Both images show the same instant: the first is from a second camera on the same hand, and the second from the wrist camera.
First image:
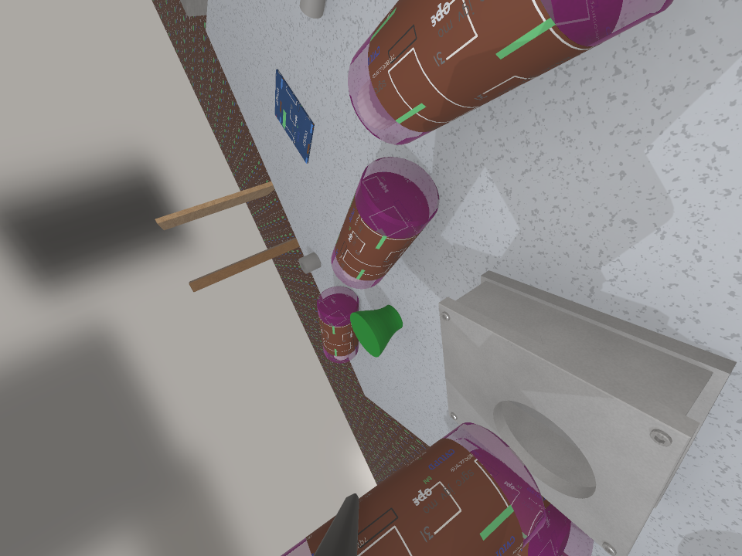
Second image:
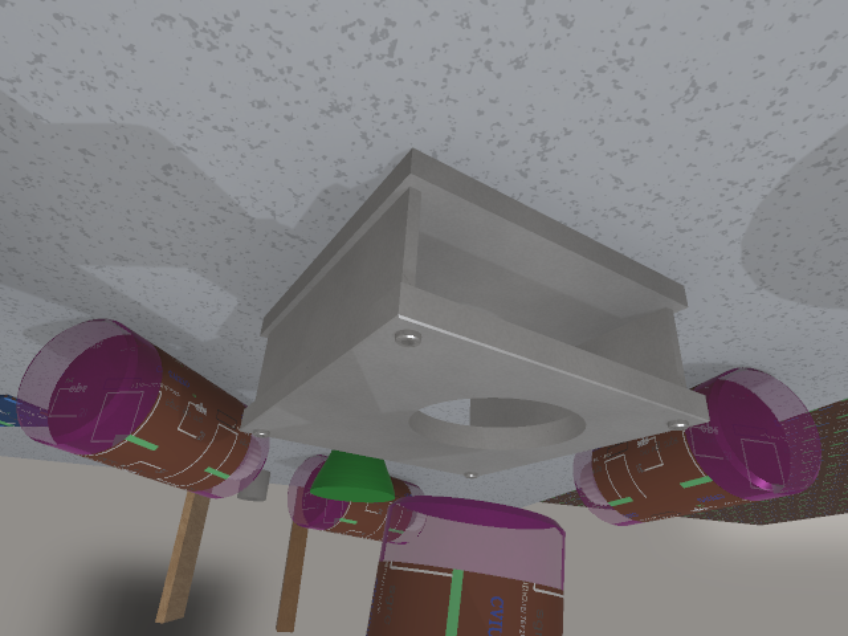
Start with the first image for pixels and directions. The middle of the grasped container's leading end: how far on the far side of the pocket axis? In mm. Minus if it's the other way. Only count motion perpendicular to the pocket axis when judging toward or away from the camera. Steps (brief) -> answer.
The first image: leading end at [498, 470], pocket at [538, 447]
The second image: leading end at [475, 513], pocket at [495, 427]
Let g be the gap along the axis, d the offset away from the first image's camera, and s the offset to the right in the first image
s ≈ -5.0 mm
In the first image it looks 19.3 mm out along the axis: 0.87 g + 0.49 d + 0.01 s = 19.3
In the second image it looks -5.4 mm across the axis (right is positive): 0.57 d + 0.82 s = -5.4
Solving: g = 23.5 mm, d = -2.3 mm
=> -2.3
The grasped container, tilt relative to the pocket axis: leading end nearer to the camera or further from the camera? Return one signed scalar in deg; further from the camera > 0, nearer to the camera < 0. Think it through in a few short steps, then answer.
If it were straight, the grasped container would be seen about 67° from end-on
It's seen about 64° from end-on
Its tail end leans 67 - 64 = 3° nearer to the camera, so its leading end points further from the camera
=> 3
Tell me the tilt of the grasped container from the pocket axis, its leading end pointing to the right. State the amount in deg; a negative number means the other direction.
4
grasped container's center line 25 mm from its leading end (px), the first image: [457, 505]
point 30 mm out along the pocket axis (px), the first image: [497, 492]
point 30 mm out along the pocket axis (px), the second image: [496, 541]
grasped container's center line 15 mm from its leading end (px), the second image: [469, 575]
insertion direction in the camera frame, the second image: [0.05, -0.89, 0.46]
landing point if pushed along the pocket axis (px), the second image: [476, 427]
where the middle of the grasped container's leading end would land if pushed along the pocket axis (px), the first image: [530, 436]
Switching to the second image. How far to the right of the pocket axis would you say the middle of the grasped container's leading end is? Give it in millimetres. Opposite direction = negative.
-5.3
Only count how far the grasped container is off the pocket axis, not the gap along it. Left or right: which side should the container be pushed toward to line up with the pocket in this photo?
right
